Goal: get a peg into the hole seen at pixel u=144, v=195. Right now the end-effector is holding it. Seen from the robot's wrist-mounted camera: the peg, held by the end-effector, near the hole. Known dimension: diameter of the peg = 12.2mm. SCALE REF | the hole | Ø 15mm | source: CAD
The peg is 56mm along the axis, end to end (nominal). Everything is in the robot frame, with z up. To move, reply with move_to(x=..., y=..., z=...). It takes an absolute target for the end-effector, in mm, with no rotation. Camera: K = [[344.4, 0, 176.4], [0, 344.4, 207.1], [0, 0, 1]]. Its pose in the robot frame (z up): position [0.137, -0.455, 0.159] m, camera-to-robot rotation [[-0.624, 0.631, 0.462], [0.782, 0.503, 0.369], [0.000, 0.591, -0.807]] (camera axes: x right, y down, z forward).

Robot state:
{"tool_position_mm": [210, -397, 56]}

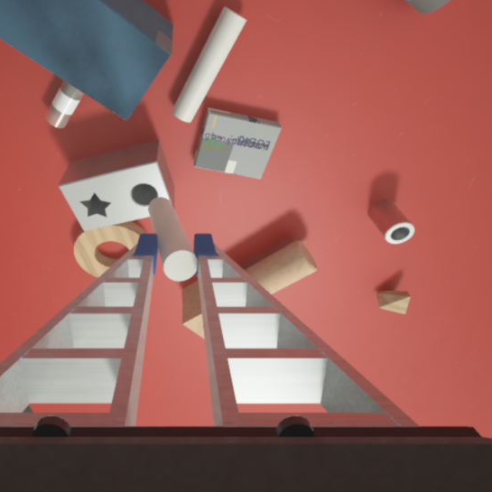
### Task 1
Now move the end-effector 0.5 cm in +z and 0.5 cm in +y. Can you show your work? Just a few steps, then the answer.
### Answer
Now at [210, -397, 56]
Move by [0, 5, 5]
x: 210 + 0 = 210
y: -397 + 5 = -392
z: 56 + 5 = 61
So: move_to(x=210, y=-392, z=61)
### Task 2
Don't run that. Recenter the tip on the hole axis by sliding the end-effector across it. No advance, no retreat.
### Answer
move_to(x=224, y=-400, z=56)
